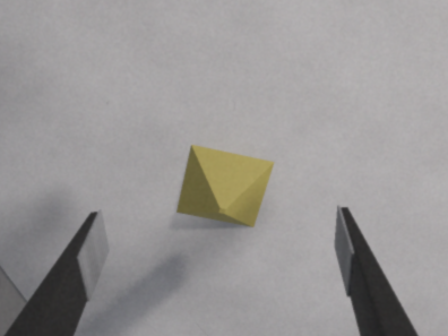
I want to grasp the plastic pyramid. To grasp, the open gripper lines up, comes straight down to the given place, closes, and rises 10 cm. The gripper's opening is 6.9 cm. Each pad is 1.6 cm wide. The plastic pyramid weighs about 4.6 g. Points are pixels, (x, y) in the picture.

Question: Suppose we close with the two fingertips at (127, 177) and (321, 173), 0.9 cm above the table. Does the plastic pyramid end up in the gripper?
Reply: No
